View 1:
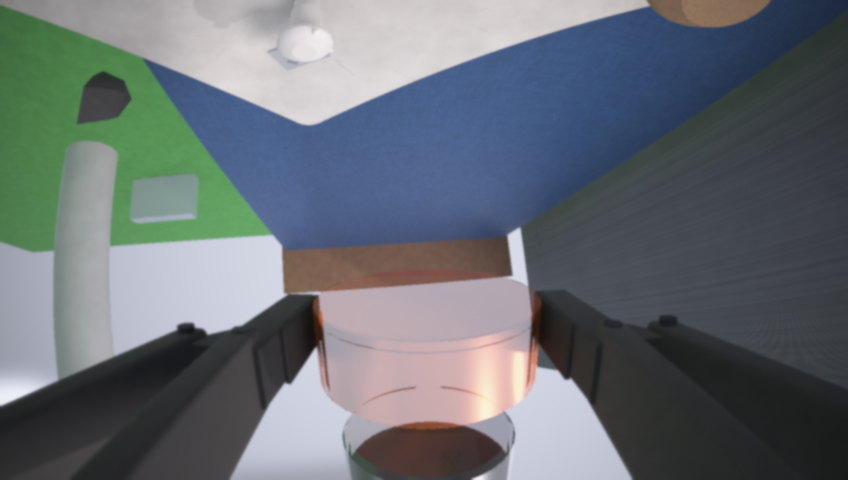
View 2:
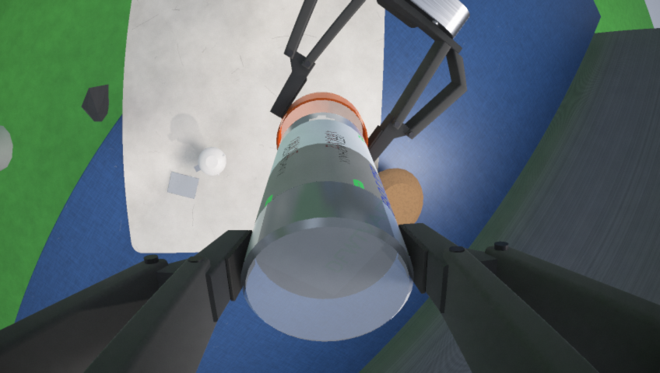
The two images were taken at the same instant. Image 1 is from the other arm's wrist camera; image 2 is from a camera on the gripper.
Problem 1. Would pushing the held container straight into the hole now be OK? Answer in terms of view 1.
Yes. It's lined up and straight, so slide it straight in.
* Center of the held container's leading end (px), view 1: [428, 424]
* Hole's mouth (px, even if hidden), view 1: [427, 367]
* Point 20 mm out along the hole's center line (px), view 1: [428, 418]
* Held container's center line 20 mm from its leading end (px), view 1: [429, 467]
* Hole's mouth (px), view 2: [322, 143]
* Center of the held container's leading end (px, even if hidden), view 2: [322, 154]
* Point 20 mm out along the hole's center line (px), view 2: [322, 152]
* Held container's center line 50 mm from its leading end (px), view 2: [323, 187]
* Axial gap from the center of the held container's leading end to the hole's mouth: 22.8 mm
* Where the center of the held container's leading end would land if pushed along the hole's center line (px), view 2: [322, 143]
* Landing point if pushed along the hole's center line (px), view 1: [427, 367]
